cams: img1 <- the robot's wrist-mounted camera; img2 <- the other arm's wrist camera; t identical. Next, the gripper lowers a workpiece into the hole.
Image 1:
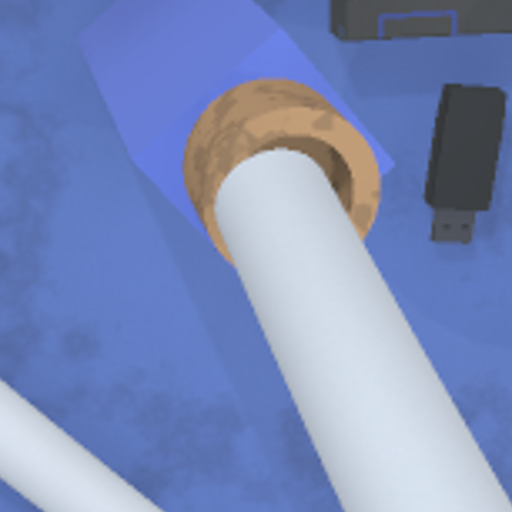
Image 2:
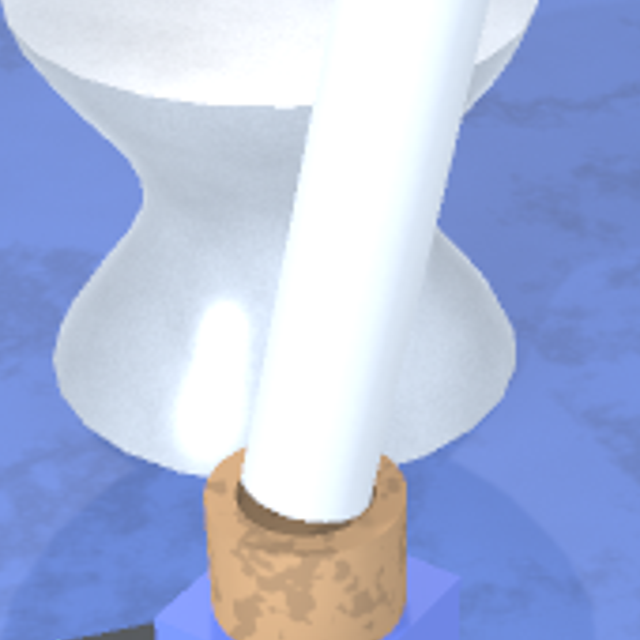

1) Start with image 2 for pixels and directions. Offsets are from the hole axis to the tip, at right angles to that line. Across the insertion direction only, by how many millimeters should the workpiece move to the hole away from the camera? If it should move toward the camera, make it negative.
+3.4 mm
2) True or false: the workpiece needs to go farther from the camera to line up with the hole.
True
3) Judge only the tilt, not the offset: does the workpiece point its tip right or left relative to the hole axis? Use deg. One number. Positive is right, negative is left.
-12
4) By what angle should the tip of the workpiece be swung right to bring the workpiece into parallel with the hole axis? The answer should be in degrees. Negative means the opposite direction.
12
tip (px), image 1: (272, 201)
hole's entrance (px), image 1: (292, 196)
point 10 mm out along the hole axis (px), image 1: (312, 222)
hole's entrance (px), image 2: (305, 492)
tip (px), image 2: (306, 485)
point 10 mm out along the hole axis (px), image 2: (303, 415)
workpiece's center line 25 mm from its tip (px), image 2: (353, 271)
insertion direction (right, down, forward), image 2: [-0.02, 0.75, 0.66]
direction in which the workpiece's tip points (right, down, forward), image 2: [-0.22, 0.80, 0.56]
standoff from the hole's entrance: 3.4 mm
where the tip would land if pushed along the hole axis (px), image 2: (307, 511)
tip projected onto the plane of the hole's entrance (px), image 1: (265, 192)
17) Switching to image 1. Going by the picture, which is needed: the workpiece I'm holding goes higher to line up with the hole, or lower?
lower
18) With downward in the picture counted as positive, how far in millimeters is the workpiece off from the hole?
-1.1 mm
